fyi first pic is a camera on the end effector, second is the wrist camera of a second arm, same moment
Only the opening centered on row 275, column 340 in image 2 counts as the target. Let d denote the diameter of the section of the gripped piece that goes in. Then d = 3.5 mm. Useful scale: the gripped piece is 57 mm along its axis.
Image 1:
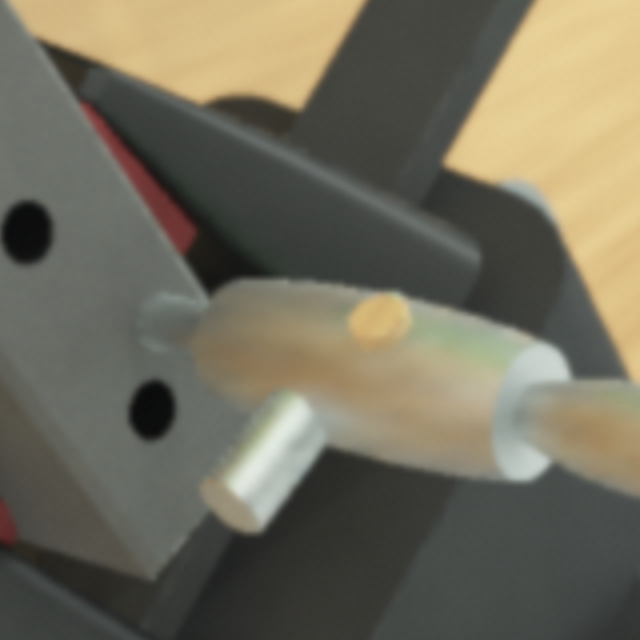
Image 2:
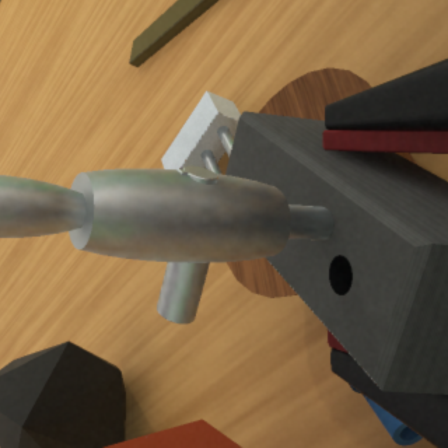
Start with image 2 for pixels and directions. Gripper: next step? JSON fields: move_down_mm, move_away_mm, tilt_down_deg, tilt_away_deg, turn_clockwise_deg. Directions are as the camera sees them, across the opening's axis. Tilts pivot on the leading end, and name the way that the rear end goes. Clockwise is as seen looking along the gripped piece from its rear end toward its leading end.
{"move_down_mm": 5.1, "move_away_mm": -2.6, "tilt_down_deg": -2, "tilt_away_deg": 8, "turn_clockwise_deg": 0}

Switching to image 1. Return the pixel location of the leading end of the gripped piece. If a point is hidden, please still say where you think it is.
[154, 320]

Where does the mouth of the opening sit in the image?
[152, 410]

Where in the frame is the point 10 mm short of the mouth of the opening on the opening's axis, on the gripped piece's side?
[261, 432]

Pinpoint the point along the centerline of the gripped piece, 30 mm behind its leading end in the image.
[576, 423]

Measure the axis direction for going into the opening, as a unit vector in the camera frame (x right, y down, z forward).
[-0.59, -0.04, 0.81]

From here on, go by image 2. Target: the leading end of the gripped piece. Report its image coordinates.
[323, 223]

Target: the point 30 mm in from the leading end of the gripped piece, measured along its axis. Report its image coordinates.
[53, 209]

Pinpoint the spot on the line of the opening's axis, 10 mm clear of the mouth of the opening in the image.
[247, 267]

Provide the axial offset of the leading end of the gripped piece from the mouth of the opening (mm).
0 mm

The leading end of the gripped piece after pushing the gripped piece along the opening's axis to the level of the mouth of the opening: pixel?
[326, 223]

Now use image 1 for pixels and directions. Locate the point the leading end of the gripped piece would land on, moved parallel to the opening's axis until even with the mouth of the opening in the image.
[150, 319]
